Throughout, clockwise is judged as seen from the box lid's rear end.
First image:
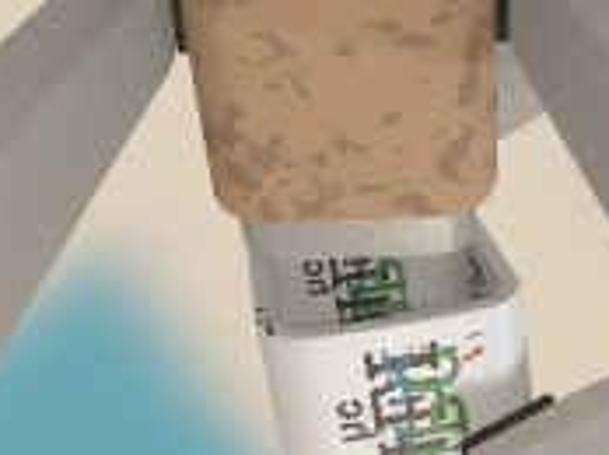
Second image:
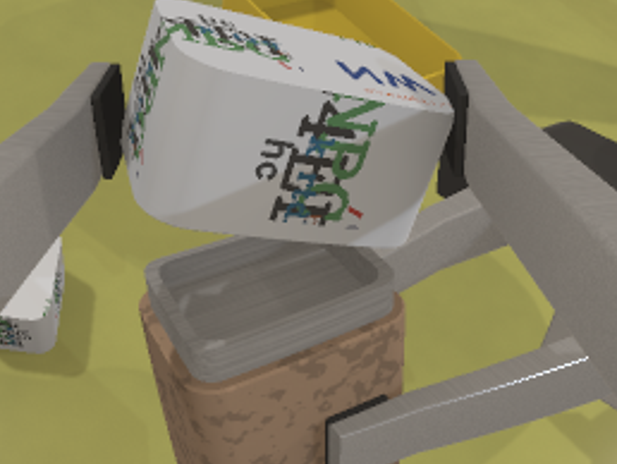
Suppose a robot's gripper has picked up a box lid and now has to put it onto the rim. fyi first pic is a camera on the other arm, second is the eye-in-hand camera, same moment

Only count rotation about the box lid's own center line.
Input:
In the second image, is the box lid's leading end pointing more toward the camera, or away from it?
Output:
away
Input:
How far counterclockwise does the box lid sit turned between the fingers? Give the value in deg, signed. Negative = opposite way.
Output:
21
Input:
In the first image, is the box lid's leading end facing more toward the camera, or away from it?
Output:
toward
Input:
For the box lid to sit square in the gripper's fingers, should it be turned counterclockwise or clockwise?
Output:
clockwise
